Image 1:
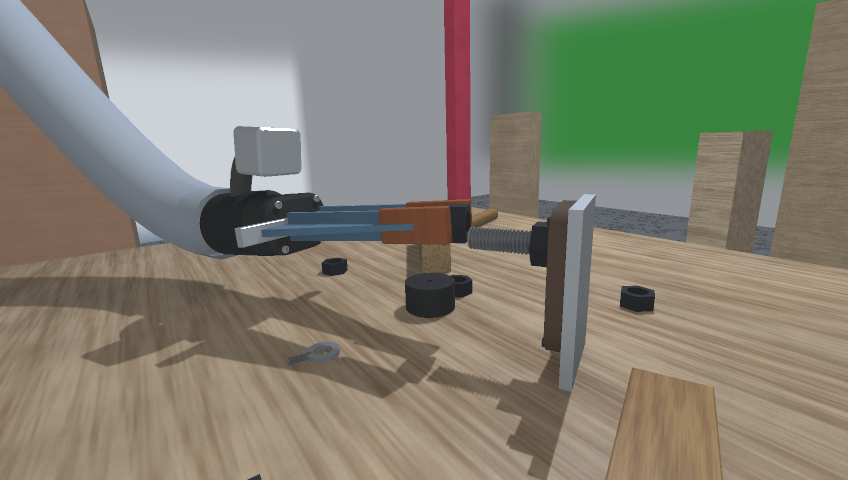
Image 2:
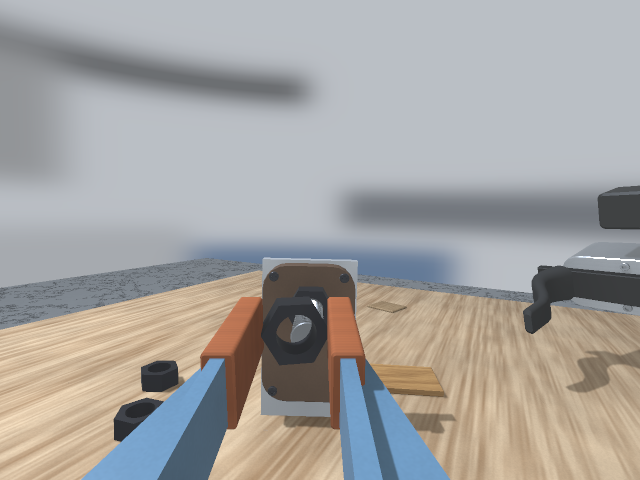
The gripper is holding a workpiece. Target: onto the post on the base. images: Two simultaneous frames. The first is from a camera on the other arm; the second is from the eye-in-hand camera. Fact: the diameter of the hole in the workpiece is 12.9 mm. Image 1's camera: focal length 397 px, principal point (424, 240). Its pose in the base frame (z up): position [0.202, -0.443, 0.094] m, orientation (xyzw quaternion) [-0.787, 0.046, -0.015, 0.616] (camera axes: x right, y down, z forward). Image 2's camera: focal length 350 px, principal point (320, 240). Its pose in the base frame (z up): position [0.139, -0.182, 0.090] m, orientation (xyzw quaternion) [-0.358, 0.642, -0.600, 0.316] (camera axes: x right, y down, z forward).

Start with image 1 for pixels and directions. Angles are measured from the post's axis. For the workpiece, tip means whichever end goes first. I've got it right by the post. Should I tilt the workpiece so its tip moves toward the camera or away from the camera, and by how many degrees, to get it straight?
Tip toward the camera, 11°
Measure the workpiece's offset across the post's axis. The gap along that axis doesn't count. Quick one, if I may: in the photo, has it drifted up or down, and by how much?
Up, 7.1 mm
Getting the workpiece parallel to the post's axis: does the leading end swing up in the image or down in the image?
Down
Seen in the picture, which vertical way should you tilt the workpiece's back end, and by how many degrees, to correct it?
Up, 3°
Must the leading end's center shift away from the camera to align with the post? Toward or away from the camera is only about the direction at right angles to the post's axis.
No
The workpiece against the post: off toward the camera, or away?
away
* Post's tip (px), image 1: (471, 237)
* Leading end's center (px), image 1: (467, 223)
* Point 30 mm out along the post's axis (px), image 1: (420, 233)
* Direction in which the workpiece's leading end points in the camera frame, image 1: [0.95, 0.04, -0.30]
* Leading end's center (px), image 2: (293, 324)
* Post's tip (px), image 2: (306, 338)
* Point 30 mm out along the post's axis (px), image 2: (301, 378)
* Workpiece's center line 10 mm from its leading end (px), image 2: (296, 334)
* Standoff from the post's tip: 3.6 mm
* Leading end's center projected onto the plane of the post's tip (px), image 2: (294, 321)
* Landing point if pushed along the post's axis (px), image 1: (474, 224)
